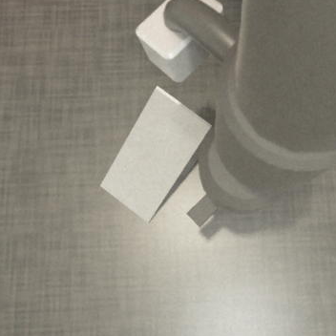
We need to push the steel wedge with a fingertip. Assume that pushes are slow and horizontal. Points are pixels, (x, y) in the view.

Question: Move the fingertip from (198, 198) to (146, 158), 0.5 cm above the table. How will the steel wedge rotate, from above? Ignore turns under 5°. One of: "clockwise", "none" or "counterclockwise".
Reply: clockwise
